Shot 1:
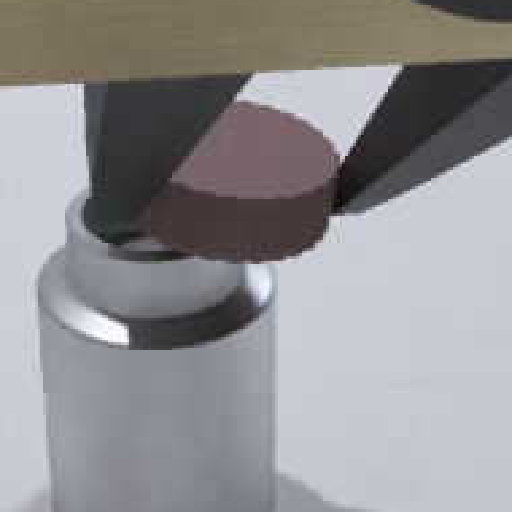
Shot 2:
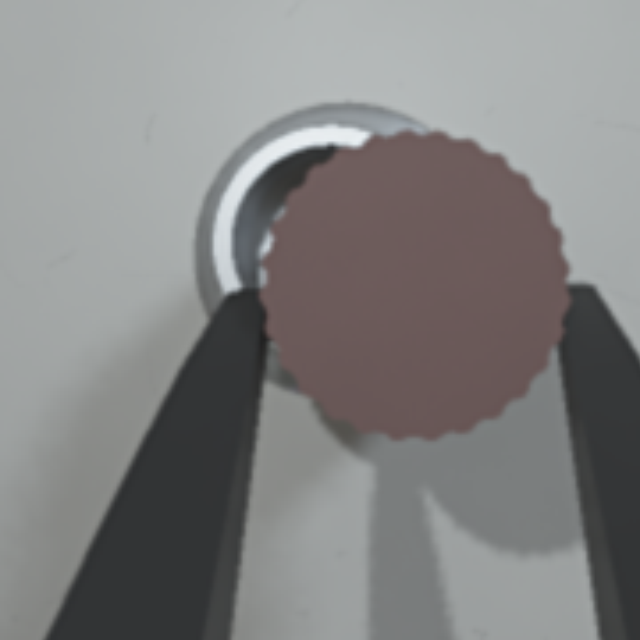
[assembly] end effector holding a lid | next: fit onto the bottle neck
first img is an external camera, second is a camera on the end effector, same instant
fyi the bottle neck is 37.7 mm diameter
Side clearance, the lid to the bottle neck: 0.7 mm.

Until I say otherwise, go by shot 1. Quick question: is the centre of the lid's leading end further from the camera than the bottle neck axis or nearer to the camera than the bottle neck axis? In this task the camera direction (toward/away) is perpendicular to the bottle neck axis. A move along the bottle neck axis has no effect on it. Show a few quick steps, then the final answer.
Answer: Leading end at (223, 208), bottle neck at (153, 211)
Gap along the axis ≈ 3.4 mm
Pushed straight on, it lands at (223, 222)
Its miss has a component of 12.1 px nearer to the camera
Scale that way ≈ 2.45 px/mm
Offset = 12.1 / 2.45 = 4.9 mm
So: nearer
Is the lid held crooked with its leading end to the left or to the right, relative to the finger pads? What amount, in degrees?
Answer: left, 4°
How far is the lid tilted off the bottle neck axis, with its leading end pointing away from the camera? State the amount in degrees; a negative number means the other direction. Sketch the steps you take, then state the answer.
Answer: If it were straight, the lid would be seen about 59° from end-on
It's seen about 61° from end-on
Its tail end leans 61 - 59 = 2° further from the camera, so its leading end points nearer to the camera
So: -2
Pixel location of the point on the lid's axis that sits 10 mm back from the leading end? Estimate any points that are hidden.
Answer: (230, 166)
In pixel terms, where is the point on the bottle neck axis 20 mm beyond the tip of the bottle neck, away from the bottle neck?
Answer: (151, 128)
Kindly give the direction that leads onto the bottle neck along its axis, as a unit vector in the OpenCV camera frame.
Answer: [0.04, 0.85, 0.52]
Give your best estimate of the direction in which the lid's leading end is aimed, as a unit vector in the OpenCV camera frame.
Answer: [-0.10, 0.86, 0.50]
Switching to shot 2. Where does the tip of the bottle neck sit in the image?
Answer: (328, 238)
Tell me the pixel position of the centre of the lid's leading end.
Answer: (410, 286)
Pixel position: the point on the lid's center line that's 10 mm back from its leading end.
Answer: (416, 283)
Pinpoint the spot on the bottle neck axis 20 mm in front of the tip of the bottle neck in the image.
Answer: (307, 226)
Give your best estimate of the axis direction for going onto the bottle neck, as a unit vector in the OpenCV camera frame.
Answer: [-0.01, 0.18, 0.98]
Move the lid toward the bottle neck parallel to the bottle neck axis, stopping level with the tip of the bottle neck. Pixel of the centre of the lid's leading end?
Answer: (412, 287)
